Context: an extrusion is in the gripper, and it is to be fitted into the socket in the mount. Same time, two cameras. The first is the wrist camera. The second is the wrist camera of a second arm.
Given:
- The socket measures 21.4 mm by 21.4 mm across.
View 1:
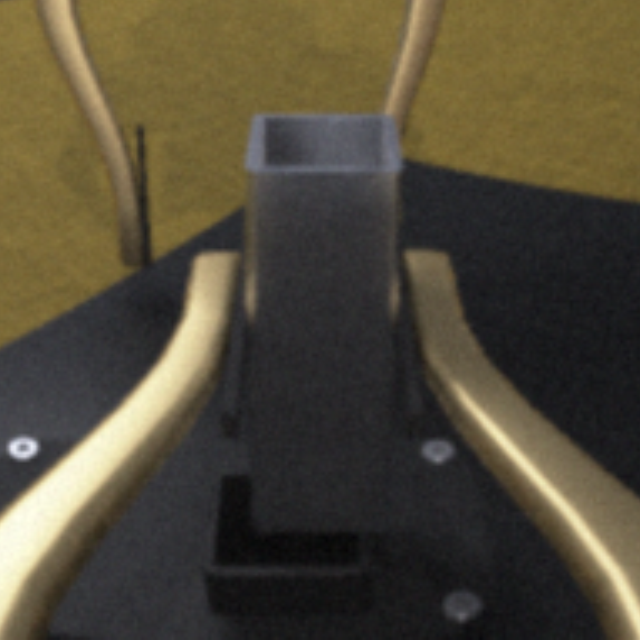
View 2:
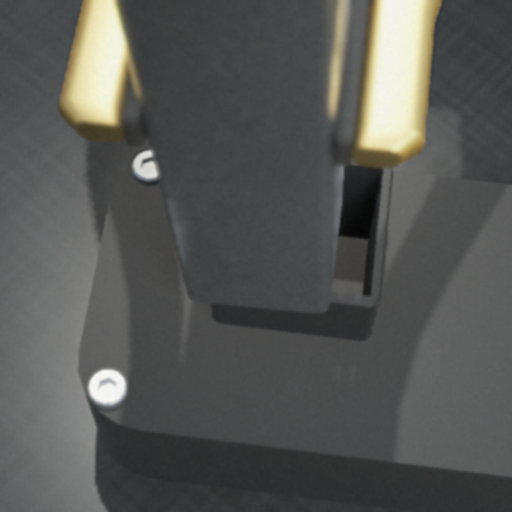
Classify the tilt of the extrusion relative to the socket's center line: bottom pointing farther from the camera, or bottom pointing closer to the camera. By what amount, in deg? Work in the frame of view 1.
Closer, 3 degrees
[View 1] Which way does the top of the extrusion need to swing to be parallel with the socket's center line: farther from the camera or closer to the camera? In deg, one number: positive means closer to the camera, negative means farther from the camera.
+3
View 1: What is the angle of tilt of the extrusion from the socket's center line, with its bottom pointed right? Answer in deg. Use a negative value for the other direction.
-4
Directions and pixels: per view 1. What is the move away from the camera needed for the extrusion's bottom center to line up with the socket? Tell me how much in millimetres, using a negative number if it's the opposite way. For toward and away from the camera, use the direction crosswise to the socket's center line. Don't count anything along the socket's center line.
-4.7
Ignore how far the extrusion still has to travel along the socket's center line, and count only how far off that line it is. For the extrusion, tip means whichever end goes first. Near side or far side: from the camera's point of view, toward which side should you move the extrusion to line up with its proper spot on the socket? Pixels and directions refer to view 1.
Near side
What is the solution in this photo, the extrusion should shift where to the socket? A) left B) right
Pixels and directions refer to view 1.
A
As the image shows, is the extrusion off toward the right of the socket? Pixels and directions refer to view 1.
Yes
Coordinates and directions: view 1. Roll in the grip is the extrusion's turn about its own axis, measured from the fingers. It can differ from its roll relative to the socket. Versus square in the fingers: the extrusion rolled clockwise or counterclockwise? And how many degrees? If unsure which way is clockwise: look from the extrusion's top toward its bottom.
0 degrees
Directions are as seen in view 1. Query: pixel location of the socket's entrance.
[287, 519]
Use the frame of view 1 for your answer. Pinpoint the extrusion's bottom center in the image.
[319, 492]
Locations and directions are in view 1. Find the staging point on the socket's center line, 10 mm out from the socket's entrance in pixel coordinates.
[282, 477]
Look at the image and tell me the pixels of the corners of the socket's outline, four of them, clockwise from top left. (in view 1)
[222, 475], [355, 472], [360, 564], [211, 566]
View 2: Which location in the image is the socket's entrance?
[303, 221]
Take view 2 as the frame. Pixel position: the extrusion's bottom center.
[265, 243]
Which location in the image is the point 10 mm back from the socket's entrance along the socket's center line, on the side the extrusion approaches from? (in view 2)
[308, 181]
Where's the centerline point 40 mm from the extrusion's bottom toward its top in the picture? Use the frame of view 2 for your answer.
[249, 58]
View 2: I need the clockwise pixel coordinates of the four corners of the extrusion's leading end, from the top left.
[205, 175], [343, 187], [328, 314], [185, 300]
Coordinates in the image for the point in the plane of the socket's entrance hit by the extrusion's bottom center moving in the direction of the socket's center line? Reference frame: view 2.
[265, 247]
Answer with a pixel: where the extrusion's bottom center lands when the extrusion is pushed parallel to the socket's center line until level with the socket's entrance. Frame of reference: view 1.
[319, 497]
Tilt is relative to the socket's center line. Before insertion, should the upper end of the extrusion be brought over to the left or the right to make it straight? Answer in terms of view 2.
right
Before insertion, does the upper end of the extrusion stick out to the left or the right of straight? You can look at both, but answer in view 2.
left
